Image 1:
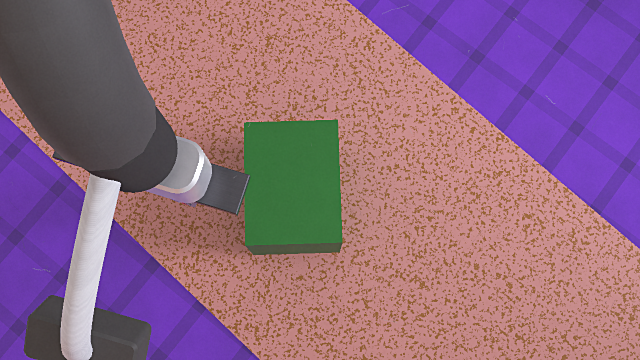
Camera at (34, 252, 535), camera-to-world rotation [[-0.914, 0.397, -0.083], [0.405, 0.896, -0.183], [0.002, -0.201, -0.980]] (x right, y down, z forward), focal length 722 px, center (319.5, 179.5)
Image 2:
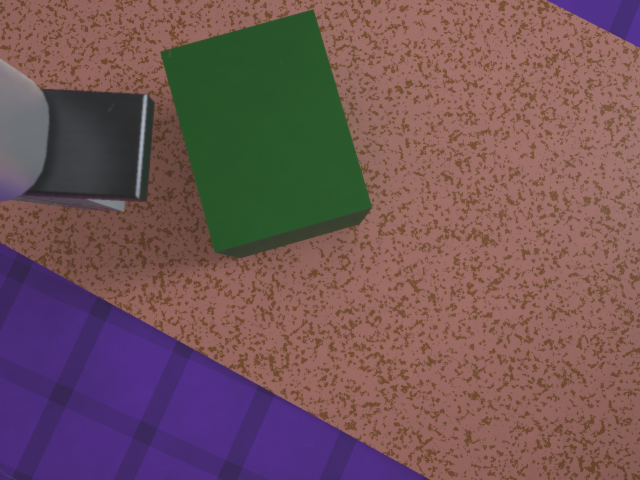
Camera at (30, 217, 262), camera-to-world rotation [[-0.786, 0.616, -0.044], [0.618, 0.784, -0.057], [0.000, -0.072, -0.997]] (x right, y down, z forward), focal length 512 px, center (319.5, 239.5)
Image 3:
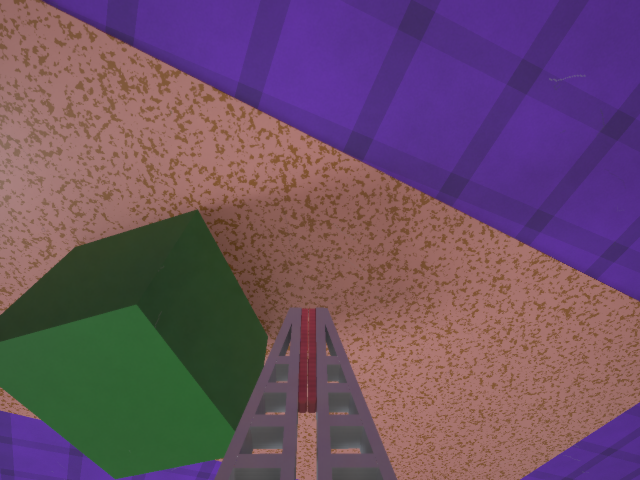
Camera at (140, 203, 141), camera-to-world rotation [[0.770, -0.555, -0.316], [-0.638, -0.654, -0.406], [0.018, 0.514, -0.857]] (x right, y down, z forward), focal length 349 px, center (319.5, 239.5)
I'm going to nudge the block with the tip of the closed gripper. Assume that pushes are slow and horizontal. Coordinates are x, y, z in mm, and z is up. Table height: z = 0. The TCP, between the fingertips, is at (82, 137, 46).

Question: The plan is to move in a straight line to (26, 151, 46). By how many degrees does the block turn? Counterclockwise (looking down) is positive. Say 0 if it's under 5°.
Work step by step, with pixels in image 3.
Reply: The push goes from (308, 312) to (177, 361).
In image 3, it goes mostly left.
The center of mass is at (156, 342). Projected to the push's height, it's at (143, 370).
The push's line passes through the center of mass.
Pushing left, through the center of mass, slides it with almost no turn.
Answer: 0

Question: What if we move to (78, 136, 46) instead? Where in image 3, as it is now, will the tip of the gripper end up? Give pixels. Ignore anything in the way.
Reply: (301, 319)

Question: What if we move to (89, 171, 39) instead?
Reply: (258, 230)

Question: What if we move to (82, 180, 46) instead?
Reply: (218, 234)

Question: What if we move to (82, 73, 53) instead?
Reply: (407, 410)

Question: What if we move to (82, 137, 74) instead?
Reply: (307, 377)
